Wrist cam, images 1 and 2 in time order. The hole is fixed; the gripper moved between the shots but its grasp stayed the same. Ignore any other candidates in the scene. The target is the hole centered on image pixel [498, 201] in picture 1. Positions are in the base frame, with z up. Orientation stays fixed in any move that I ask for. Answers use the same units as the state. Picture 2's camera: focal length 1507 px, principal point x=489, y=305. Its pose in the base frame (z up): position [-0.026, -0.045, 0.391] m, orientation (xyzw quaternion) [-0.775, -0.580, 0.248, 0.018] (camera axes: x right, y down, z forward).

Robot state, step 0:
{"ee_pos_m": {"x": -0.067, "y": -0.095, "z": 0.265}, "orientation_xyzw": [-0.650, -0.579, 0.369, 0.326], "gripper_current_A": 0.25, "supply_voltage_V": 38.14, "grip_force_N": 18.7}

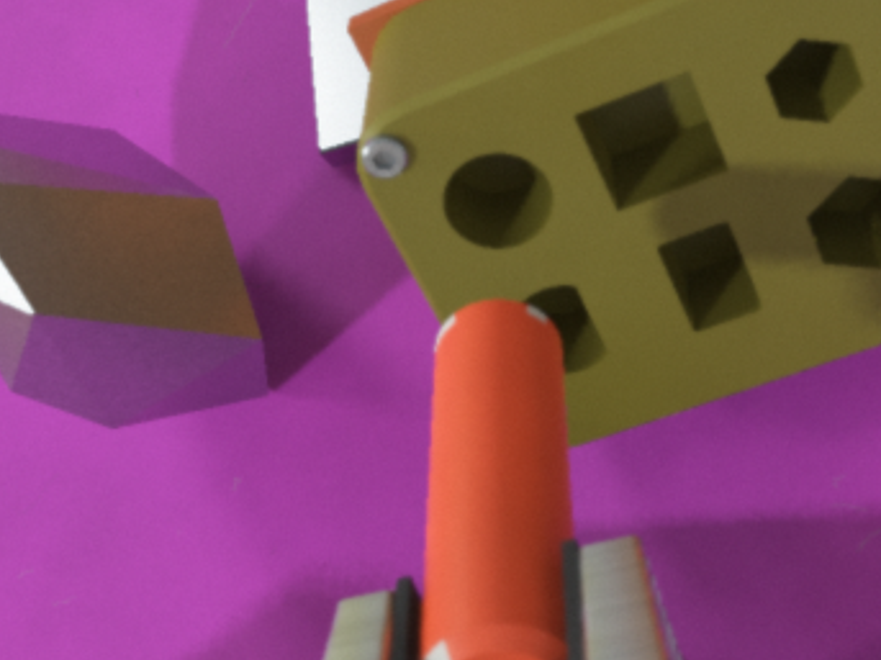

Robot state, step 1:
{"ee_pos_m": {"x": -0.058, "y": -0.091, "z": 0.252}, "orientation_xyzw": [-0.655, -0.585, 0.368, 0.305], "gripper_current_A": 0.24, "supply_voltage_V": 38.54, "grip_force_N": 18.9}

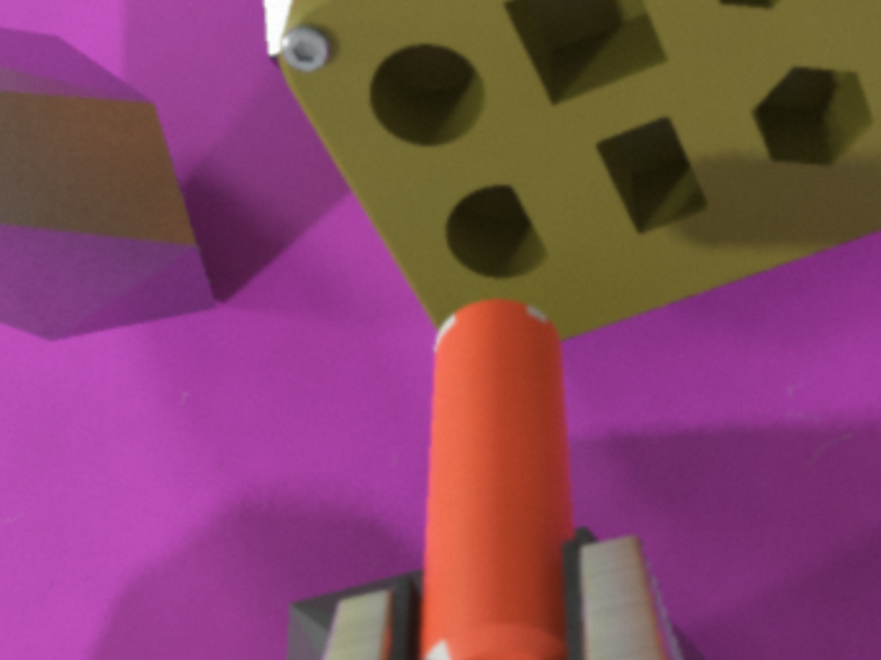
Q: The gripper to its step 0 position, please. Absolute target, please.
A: {"x": -0.067, "y": -0.095, "z": 0.265}
